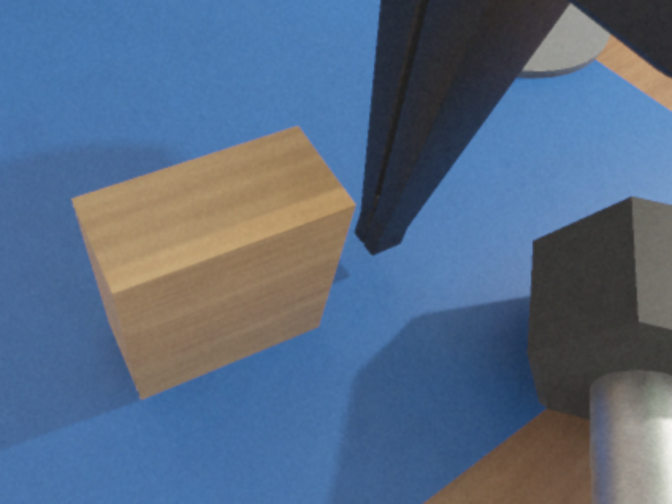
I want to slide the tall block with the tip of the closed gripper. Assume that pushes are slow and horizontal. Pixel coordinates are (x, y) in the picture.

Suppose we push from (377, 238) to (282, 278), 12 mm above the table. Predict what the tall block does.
It slides along with almost no turn.
